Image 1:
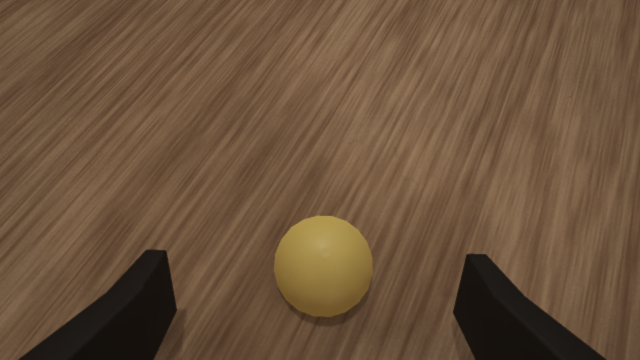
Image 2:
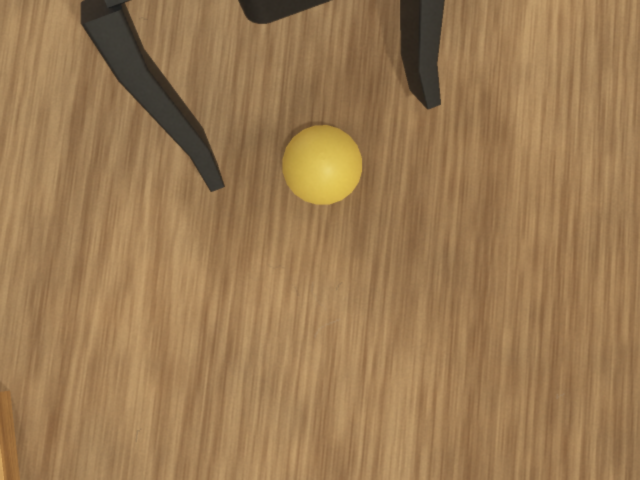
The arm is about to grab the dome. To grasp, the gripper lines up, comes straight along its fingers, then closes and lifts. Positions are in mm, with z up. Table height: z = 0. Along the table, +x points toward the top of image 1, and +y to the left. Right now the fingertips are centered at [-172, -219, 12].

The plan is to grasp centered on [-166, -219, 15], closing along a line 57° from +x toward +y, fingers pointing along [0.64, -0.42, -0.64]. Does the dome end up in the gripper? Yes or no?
No
